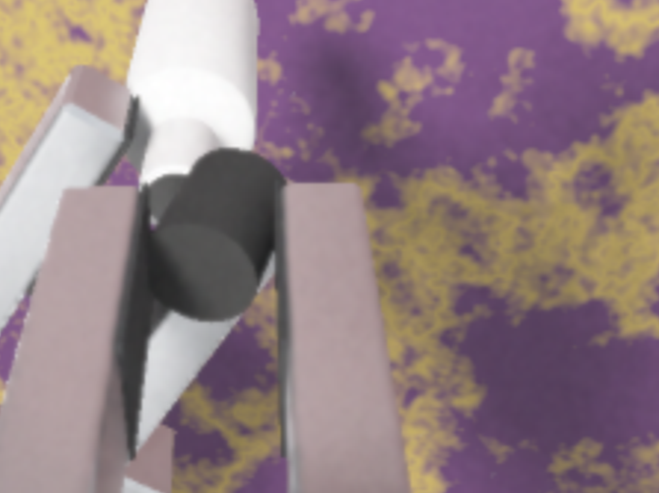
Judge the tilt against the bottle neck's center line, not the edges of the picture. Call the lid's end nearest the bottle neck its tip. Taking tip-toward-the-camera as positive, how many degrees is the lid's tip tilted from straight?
3 degrees

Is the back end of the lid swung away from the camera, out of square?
Yes

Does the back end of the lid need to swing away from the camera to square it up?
No

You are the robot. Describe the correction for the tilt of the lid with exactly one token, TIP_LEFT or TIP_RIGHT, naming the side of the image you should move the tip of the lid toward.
TIP_LEFT

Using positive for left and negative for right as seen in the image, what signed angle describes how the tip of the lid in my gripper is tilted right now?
-14°

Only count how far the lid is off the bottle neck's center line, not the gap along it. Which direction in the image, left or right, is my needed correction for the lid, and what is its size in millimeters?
Left, 9.5 mm

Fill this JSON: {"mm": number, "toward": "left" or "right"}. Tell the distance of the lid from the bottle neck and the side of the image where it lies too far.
{"mm": 9.5, "toward": "right"}

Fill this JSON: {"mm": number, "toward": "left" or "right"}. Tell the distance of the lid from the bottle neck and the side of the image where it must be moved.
{"mm": 9.5, "toward": "left"}

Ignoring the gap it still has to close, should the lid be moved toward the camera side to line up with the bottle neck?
No
